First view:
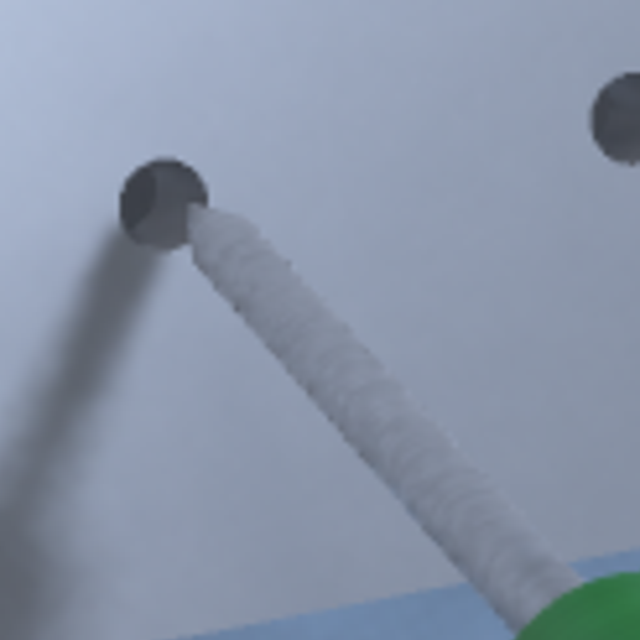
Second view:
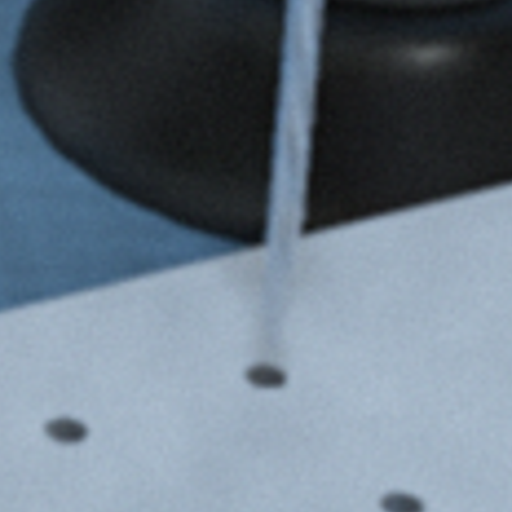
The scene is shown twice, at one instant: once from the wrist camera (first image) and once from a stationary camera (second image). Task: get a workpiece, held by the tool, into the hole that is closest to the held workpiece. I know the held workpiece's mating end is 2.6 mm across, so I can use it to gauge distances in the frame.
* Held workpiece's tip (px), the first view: (191, 207)
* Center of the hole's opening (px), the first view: (163, 205)
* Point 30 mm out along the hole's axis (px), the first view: (562, 329)
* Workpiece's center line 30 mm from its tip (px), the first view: (518, 573)
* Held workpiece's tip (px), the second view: (273, 350)
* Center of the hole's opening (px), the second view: (265, 376)
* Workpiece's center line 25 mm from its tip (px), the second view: (300, 58)
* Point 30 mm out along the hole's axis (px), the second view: (315, 64)
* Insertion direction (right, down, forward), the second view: [-0.06, 0.83, 0.56]
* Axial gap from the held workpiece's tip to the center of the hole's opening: 3 mm
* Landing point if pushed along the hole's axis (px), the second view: (268, 378)
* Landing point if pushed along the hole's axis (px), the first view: (161, 198)
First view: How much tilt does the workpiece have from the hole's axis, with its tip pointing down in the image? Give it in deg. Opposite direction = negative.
-15
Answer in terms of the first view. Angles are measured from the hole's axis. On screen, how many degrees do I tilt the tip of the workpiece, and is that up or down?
15°, down
